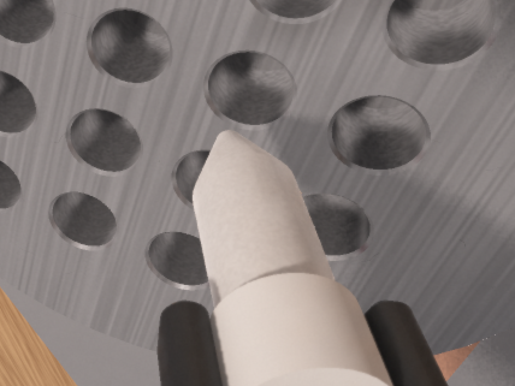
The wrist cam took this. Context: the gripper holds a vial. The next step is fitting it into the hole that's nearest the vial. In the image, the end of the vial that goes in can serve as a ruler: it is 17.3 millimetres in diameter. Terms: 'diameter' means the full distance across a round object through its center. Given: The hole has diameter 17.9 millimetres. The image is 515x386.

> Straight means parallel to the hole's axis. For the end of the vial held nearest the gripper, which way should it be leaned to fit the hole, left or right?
left
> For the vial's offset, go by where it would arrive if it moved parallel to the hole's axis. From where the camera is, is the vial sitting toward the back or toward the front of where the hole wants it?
front
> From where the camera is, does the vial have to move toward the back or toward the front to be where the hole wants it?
back
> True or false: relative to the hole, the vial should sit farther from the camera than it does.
True
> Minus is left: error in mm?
-1 mm
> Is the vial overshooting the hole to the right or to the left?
left
